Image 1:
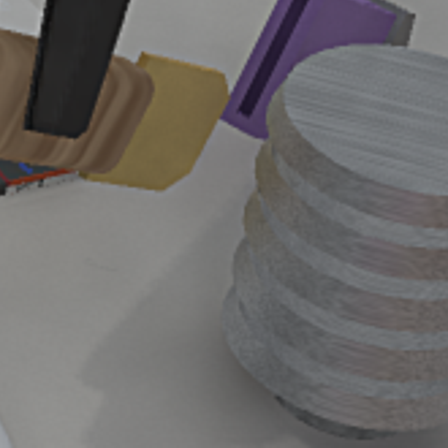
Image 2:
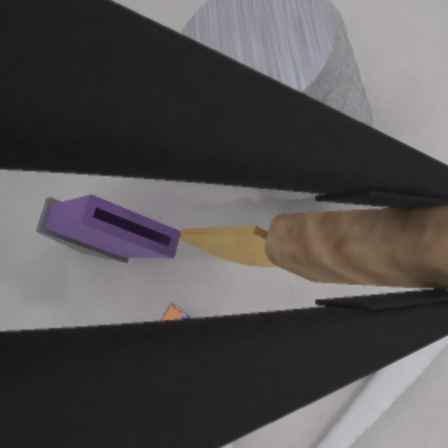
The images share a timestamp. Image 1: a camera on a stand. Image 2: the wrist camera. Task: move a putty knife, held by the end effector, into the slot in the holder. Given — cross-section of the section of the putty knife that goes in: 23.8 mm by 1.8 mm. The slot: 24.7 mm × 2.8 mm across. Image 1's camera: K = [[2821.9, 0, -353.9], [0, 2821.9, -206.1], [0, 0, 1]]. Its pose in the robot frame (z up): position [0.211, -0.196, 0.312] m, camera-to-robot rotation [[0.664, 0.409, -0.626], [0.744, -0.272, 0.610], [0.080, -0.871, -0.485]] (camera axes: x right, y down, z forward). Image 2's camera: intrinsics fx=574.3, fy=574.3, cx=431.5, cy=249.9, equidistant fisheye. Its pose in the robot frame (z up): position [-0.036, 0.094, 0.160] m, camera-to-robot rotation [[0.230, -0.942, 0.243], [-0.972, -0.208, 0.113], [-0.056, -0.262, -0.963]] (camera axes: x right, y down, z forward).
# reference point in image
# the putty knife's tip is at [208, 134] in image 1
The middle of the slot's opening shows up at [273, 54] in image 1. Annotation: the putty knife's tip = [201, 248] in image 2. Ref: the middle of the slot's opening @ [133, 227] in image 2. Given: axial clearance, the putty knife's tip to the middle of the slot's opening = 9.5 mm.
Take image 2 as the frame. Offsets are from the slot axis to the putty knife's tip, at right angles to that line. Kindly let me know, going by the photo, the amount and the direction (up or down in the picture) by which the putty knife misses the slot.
Down, 6.3 mm

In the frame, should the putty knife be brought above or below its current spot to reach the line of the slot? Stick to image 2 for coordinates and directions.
Above

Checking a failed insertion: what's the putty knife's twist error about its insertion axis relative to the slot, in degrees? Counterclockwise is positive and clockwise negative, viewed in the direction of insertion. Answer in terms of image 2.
-2°

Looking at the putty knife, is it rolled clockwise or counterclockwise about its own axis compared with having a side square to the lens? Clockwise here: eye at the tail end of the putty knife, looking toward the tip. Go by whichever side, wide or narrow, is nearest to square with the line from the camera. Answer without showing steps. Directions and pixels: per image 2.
clockwise

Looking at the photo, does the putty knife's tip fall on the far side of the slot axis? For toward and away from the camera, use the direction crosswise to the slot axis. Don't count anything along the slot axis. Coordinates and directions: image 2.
yes

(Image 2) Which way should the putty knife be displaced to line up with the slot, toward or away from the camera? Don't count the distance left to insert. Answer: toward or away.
toward

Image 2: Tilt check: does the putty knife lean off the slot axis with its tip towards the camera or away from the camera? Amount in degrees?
1° towards

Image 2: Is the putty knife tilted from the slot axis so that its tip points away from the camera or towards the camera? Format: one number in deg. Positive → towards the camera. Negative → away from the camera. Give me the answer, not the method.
1
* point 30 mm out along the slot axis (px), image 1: [206, 34]
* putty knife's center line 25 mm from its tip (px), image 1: [147, 122]
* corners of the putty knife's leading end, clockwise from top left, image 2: [179, 236], [223, 256], [222, 259], [178, 240]
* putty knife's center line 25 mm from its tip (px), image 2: [256, 248]
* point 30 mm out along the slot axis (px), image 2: [187, 223]
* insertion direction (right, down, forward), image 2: [-0.82, 0.00, 0.58]
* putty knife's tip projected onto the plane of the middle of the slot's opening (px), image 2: [184, 248]
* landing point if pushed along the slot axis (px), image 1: [229, 139]

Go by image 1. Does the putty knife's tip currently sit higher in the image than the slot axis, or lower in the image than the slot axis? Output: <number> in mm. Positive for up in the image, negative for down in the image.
-16.8
